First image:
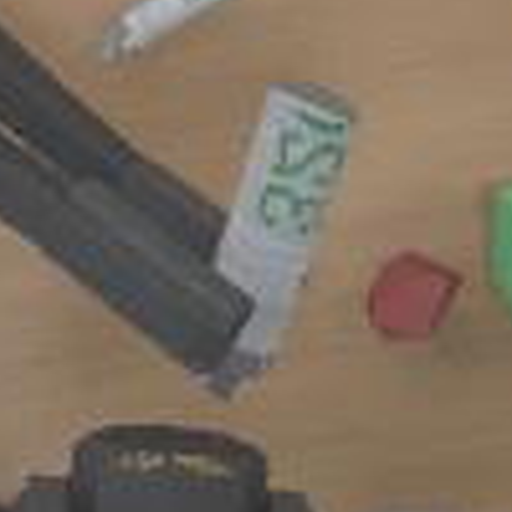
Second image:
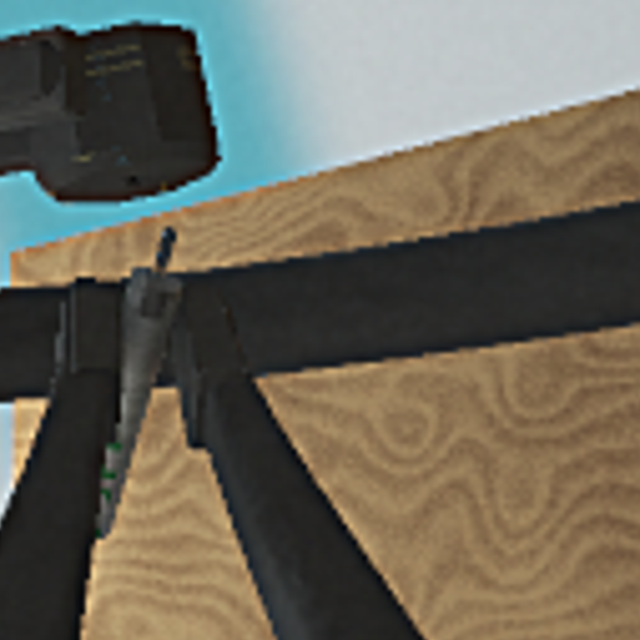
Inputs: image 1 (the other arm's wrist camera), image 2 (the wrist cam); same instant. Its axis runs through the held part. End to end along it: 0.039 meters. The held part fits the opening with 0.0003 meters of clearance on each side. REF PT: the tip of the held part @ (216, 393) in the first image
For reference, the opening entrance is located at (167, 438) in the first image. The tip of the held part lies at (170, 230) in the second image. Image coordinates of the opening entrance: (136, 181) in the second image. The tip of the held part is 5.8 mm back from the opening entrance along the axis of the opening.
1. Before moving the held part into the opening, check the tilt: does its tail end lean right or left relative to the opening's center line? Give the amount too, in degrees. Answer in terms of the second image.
26.0° left

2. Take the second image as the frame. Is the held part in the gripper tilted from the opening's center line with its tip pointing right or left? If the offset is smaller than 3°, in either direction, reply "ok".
right

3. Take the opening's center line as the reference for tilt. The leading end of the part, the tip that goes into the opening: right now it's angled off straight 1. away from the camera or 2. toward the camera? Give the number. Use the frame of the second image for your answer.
2

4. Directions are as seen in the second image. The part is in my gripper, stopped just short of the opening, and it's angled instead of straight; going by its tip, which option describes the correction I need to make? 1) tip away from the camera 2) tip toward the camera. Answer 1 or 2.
1

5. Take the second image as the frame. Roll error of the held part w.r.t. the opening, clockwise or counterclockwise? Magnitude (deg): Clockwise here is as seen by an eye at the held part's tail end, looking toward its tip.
Can't tell exactly from this view: somewhere between 34.0° clockwise and 4.0° counterclockwise. I'd look again from closer, or from another side.

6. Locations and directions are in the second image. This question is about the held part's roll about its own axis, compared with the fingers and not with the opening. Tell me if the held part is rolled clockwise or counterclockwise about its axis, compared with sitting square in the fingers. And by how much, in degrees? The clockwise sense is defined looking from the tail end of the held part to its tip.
Unclear from this view: probably between 10.0° clockwise and 28.0° counterclockwise. A closer look or another angle would help.

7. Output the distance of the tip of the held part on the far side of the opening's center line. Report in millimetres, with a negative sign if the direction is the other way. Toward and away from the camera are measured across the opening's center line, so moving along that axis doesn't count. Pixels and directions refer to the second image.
4.6

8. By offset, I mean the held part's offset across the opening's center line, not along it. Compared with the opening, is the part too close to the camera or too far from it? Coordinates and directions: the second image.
Too far

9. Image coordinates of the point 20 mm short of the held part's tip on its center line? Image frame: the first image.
(261, 259)

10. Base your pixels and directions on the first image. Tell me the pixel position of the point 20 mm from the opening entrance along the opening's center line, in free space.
(181, 271)

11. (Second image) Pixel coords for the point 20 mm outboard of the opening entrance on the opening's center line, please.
(168, 346)

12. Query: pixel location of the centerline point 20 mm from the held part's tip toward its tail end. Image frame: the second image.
(128, 381)

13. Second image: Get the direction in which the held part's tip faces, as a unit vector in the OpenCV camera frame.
[0.25, -0.95, -0.17]

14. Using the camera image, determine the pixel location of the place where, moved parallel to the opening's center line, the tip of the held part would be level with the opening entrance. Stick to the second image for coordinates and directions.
(161, 185)

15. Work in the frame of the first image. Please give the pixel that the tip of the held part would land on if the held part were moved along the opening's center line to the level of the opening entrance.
(211, 440)
